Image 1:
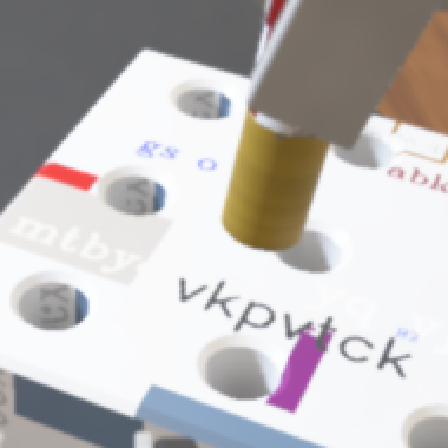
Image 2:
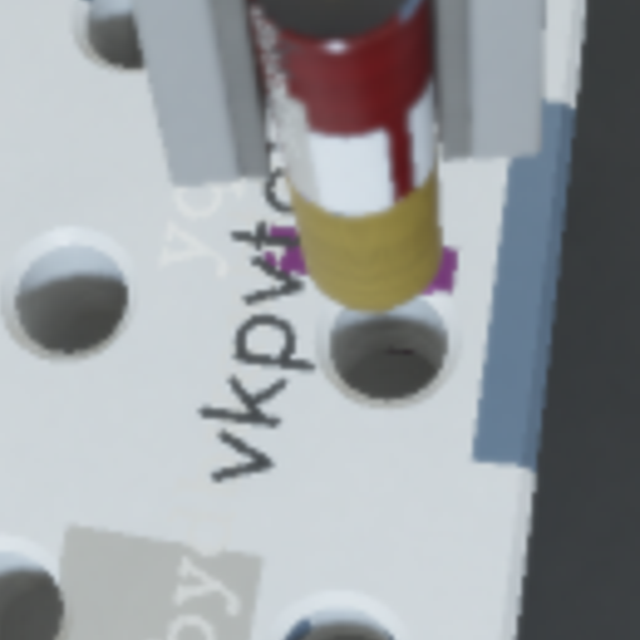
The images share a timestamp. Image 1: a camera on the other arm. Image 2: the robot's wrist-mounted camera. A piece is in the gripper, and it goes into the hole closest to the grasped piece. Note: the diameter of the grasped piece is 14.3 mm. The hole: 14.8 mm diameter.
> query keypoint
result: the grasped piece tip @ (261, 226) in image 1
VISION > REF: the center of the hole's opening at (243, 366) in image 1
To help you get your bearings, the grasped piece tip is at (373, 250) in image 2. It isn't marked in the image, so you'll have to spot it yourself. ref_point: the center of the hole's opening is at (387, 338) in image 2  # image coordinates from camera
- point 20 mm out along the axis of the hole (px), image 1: (257, 288)
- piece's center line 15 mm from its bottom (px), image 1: (281, 151)
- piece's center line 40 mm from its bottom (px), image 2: (343, 38)
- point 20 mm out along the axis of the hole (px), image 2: (383, 282)
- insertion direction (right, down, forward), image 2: [0.01, 0.47, 0.88]
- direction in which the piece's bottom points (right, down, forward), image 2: [0.03, 0.53, 0.85]
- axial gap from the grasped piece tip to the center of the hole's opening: 33.2 mm
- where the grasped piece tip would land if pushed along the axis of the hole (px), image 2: (383, 349)
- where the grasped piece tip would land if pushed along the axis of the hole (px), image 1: (237, 363)
